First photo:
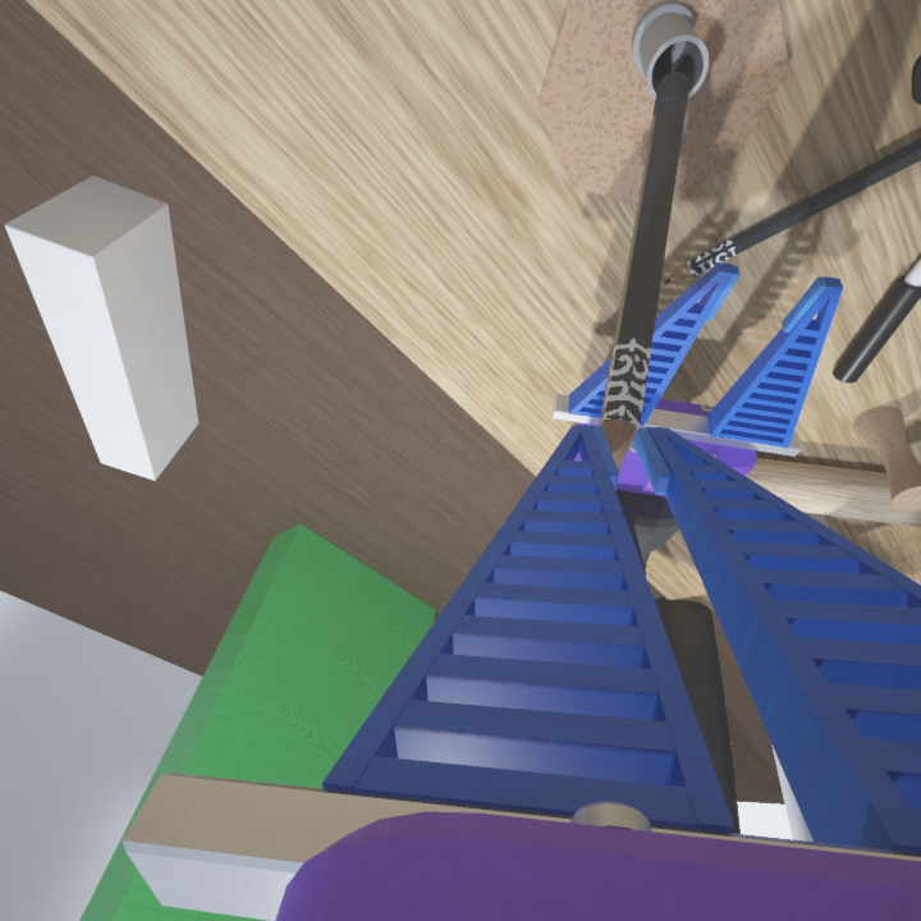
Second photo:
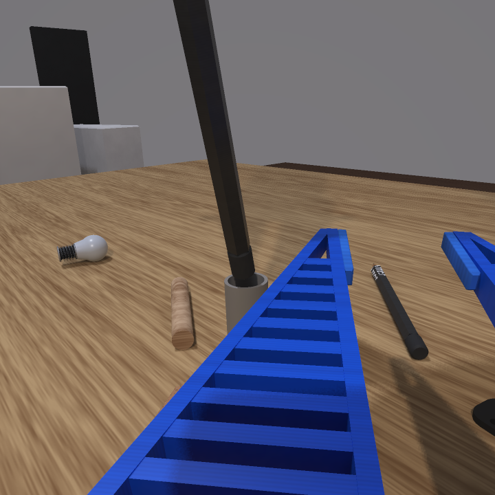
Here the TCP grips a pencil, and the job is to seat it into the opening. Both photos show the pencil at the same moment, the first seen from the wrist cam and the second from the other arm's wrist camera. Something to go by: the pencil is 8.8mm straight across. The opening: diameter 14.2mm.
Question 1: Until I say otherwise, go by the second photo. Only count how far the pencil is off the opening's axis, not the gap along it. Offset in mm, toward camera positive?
3 mm
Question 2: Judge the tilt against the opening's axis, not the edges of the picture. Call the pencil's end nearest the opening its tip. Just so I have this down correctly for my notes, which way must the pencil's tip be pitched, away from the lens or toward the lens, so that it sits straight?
Toward
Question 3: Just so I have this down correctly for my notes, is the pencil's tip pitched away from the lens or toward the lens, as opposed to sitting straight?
Away
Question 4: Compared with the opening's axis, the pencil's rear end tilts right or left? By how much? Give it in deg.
6° left
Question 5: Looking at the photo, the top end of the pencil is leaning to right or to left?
left
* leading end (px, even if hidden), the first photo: [673, 85]
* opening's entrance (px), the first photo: [677, 71]
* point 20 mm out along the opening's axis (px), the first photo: [685, 88]
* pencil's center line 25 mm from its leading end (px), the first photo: [664, 144]
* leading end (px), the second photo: [243, 273]
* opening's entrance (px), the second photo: [246, 279]
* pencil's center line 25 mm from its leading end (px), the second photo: [233, 219]
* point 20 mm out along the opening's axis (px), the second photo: [244, 229]
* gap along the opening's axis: 4 mm
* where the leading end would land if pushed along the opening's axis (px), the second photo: [244, 282]
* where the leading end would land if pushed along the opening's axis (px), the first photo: [672, 82]
